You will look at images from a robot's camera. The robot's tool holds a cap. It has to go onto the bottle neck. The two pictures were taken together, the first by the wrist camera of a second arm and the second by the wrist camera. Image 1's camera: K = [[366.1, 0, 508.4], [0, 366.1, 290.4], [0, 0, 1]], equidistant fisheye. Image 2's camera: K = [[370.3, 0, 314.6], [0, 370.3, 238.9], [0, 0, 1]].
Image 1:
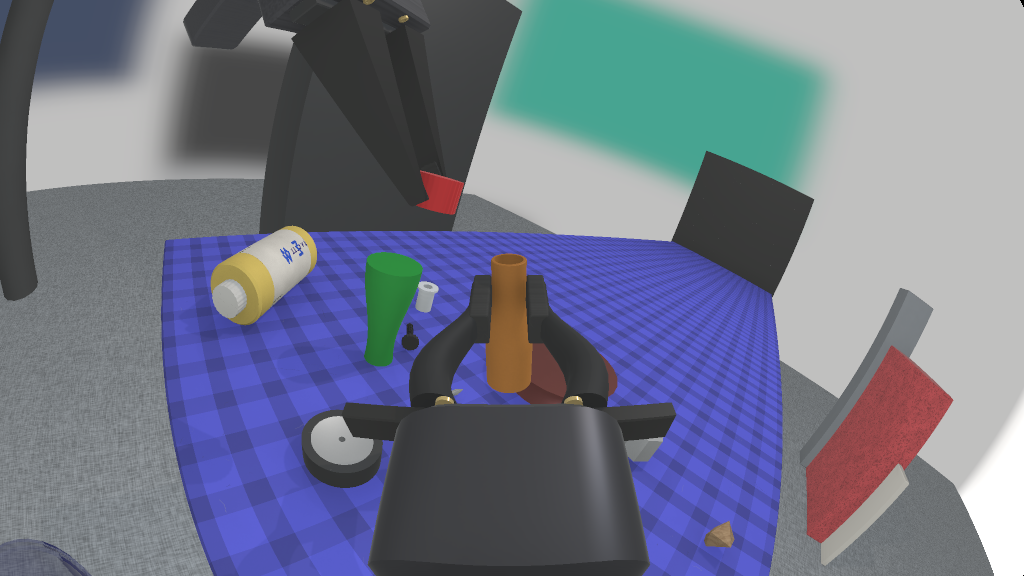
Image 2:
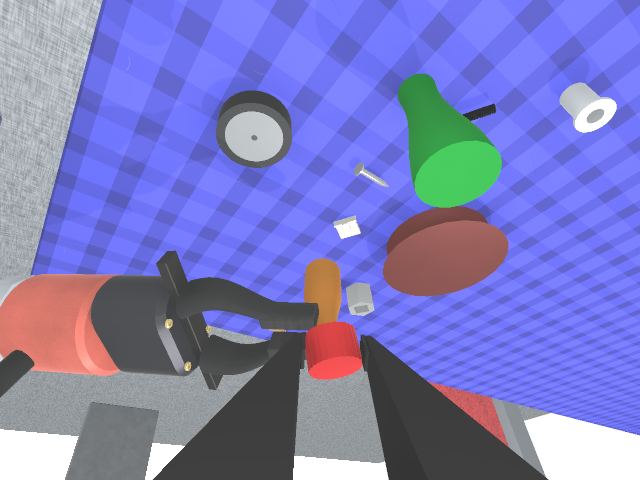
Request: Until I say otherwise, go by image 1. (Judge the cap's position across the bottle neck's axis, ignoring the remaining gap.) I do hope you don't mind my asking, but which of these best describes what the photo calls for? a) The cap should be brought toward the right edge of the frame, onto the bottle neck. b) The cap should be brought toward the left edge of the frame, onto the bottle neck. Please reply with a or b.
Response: a

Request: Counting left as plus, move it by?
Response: -33 mm

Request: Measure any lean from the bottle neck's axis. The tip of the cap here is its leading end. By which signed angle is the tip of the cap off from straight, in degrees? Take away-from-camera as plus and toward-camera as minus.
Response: -6°

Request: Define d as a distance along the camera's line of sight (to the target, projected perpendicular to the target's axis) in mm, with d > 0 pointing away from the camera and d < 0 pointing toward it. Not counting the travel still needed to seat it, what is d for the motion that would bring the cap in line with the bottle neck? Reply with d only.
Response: -10

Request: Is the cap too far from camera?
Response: Yes

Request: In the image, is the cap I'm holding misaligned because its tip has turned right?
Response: No

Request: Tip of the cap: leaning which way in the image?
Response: Left

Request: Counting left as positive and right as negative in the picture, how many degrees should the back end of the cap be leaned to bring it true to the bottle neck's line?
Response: 19°
